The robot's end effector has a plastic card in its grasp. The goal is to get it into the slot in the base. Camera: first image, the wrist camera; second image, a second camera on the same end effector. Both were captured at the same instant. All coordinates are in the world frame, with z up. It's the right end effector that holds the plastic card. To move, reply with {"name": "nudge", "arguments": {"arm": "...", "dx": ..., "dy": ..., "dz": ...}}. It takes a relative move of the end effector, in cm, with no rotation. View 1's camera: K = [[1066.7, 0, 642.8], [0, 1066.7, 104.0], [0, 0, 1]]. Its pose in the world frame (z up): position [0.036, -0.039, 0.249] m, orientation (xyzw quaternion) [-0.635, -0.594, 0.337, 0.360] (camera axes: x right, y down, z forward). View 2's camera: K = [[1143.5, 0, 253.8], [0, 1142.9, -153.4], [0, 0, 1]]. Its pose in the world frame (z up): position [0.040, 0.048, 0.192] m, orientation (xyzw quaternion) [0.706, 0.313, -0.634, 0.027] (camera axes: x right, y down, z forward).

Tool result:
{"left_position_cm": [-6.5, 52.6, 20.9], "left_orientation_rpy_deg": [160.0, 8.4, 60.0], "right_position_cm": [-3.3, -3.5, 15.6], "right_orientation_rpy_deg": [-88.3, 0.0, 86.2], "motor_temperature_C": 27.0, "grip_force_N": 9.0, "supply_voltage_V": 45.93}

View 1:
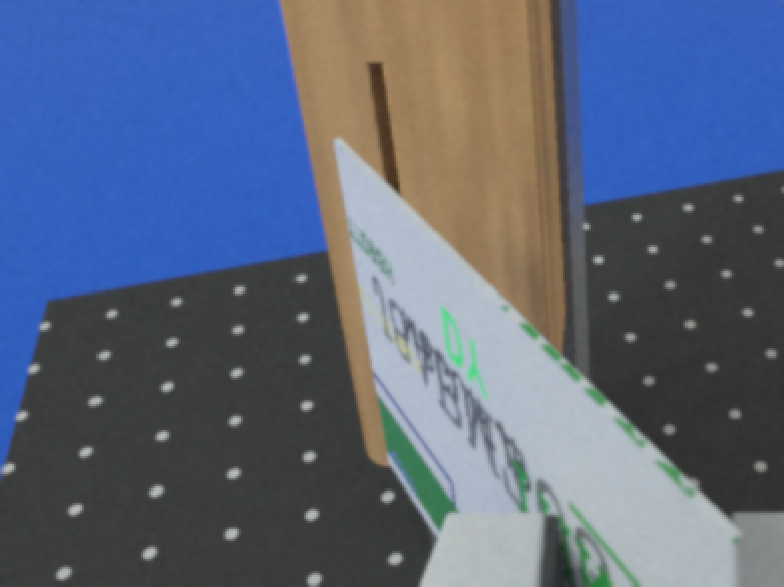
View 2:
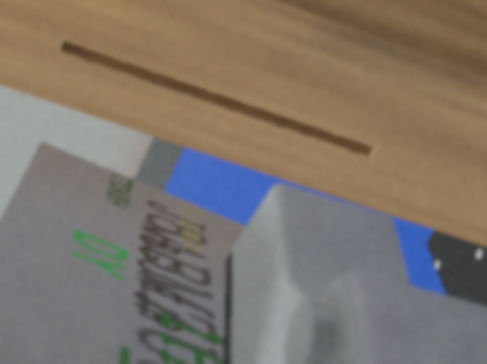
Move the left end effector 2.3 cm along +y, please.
{"name": "nudge", "arguments": {"arm": "left", "dx": 0.0, "dy": 2.3, "dz": 0.0}}
